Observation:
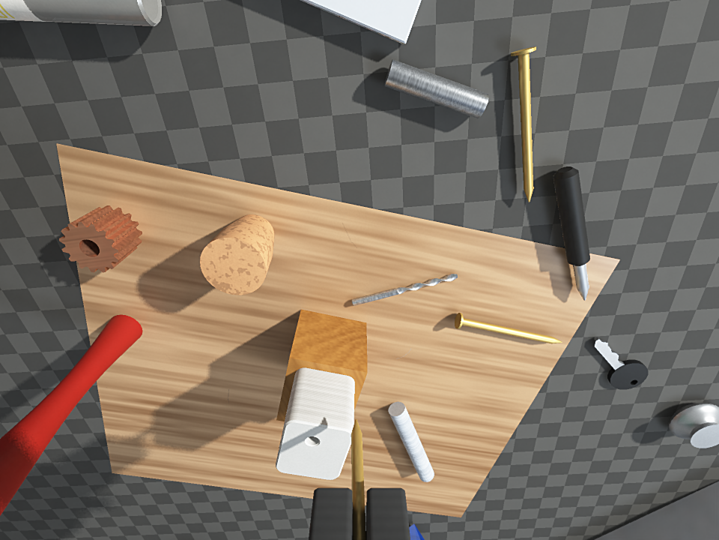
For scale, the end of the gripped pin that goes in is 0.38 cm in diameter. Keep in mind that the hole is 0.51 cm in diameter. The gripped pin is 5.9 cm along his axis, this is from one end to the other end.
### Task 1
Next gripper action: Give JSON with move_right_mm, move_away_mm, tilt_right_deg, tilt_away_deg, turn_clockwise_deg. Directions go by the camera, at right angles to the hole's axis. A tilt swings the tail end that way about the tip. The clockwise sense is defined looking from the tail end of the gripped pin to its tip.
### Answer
{"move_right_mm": -15.9, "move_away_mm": 19.2, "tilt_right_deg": -2, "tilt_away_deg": -2, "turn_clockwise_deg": 0}
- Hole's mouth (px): (312, 441)
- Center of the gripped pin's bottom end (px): (356, 419)
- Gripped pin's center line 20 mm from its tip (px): (357, 473)
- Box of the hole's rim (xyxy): [306, 437, 318, 445]
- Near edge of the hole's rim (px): (312, 437)
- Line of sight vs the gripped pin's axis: 52.8°
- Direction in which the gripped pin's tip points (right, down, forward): [-0.03, -0.52, 0.86]
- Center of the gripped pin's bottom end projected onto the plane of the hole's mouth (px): (356, 410)
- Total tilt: 3.0°
